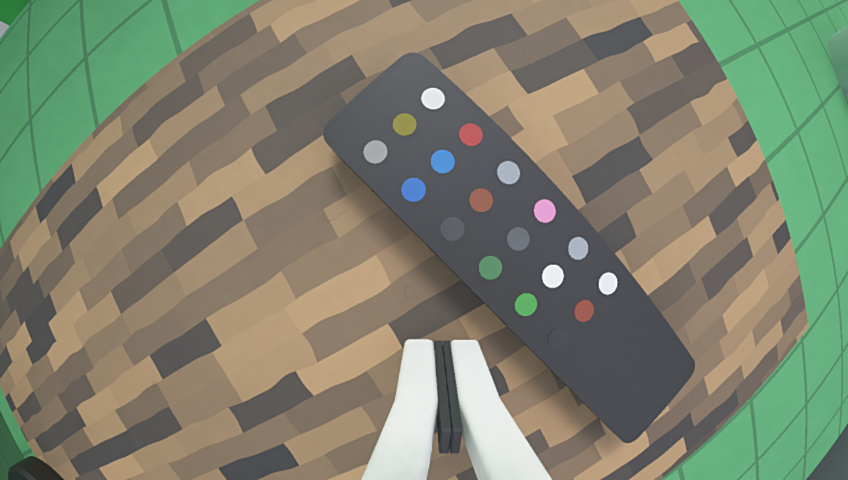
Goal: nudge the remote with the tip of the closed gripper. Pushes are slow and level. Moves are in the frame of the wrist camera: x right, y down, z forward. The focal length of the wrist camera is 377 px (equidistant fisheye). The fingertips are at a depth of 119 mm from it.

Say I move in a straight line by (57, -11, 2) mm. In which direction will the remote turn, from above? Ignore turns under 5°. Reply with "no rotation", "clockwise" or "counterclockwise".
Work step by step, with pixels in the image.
The push goes from (441, 351) to (602, 312).
In the image, it goes mostly right.
The center of mass is at (535, 265).
The push's line passes below the center of mass.
Pushing right, below the center of mass, turns it counterclockwise.
Answer: counterclockwise
